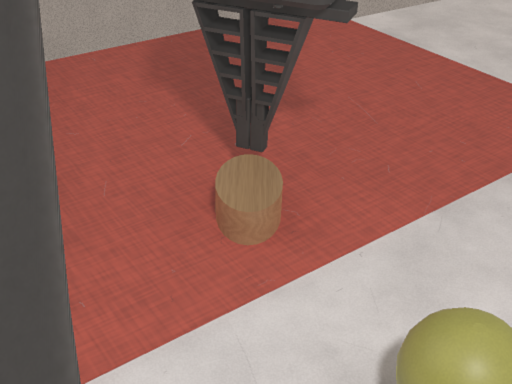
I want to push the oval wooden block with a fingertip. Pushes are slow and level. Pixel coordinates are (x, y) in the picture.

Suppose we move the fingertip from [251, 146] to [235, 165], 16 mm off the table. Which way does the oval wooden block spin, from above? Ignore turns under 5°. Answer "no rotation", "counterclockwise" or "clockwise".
counterclockwise
